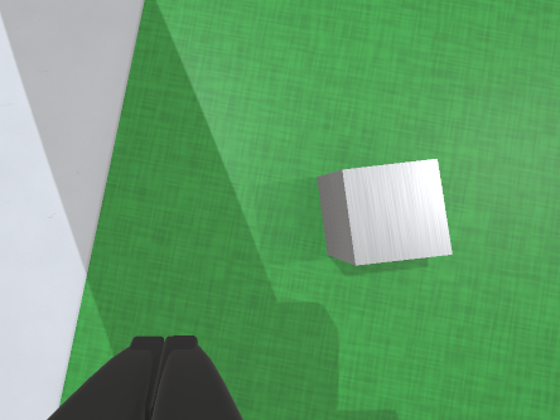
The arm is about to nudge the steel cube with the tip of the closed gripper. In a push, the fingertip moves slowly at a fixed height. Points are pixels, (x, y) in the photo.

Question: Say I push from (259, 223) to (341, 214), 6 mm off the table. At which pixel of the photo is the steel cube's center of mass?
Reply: (377, 211)

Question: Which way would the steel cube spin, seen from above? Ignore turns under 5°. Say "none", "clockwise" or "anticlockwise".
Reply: none
